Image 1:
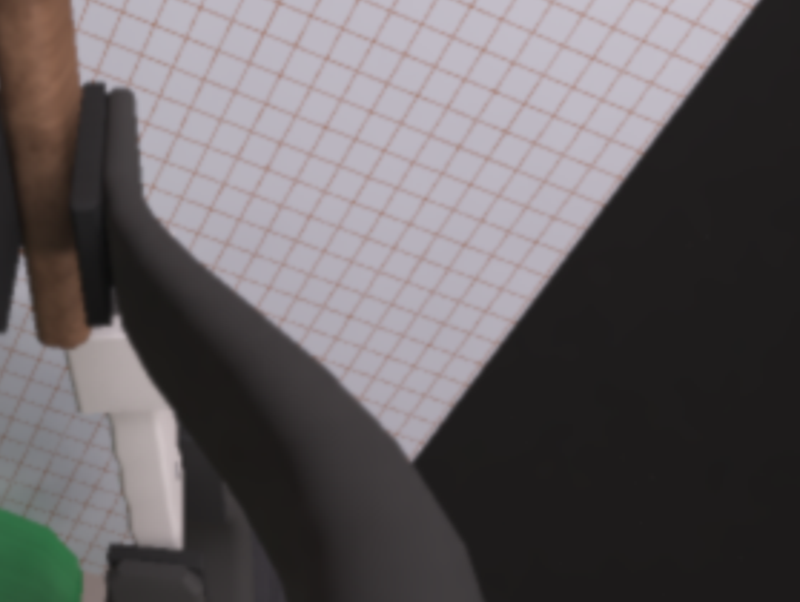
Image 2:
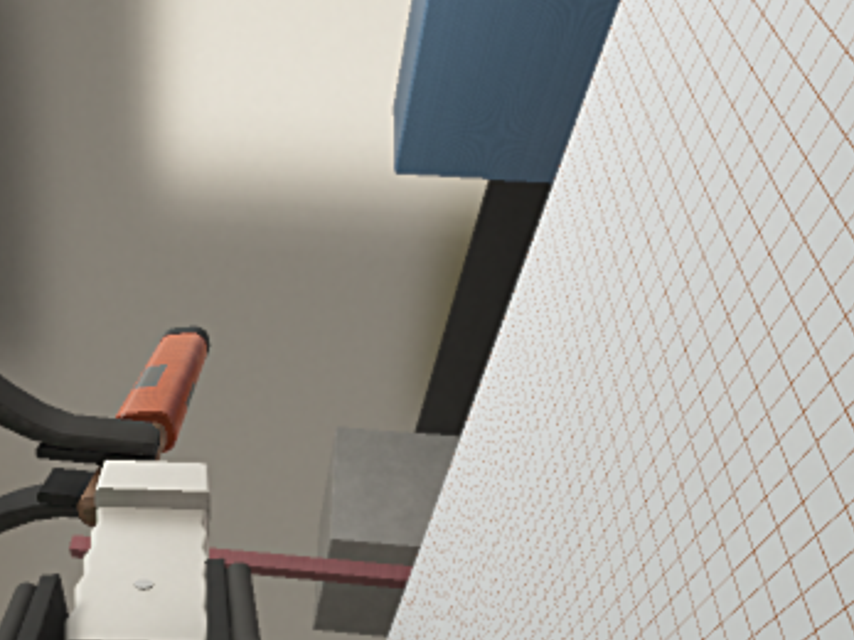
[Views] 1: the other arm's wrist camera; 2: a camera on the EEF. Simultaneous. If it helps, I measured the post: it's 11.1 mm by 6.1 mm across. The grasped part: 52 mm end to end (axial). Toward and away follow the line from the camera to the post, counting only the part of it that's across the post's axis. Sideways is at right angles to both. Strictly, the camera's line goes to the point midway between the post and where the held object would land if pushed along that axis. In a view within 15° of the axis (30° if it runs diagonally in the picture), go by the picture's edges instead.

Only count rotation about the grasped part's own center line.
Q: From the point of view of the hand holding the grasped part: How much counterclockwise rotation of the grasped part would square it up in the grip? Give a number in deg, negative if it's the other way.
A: 8
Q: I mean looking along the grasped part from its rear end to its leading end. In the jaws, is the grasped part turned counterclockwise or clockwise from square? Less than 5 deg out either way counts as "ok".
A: Clockwise
